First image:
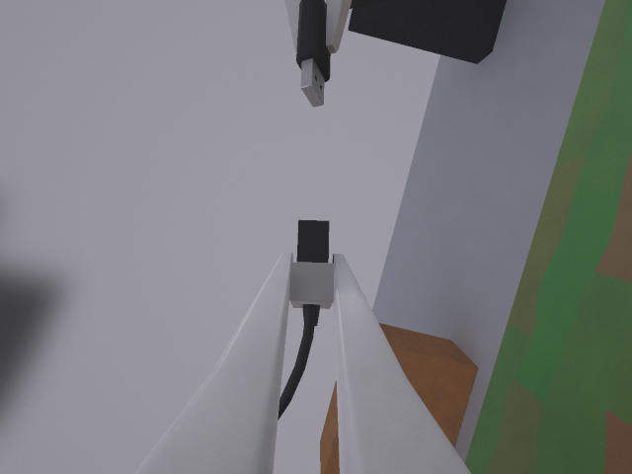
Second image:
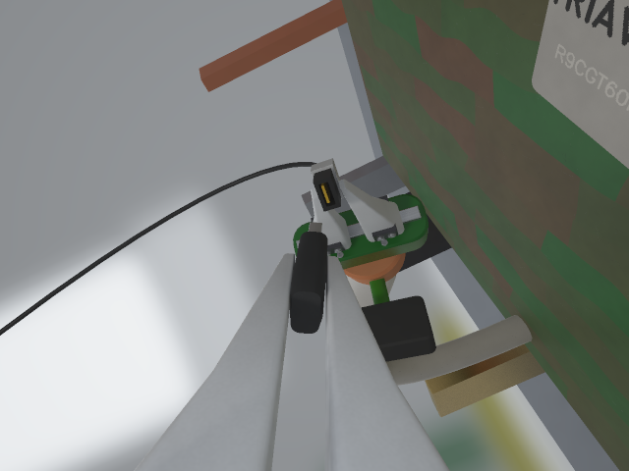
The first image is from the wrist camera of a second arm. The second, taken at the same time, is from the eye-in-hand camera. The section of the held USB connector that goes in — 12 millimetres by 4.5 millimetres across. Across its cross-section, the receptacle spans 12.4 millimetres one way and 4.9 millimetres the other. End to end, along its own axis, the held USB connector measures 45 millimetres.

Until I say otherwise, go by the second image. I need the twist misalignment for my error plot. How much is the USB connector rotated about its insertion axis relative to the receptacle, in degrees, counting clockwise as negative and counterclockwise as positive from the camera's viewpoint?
-23°

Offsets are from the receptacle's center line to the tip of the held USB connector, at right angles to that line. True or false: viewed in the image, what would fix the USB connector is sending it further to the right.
True

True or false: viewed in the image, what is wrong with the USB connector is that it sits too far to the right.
False

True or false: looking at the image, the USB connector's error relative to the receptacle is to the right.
False

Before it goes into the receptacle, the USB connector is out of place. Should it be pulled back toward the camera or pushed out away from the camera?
Pushed out

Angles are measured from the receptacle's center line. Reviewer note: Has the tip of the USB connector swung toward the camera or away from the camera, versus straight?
The tip has swung 2° away from the camera.

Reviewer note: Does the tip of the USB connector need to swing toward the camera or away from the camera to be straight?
The tip needs to swing 2° toward the camera.

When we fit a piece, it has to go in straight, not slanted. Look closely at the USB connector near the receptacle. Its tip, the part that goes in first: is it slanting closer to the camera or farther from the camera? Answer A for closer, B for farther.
B
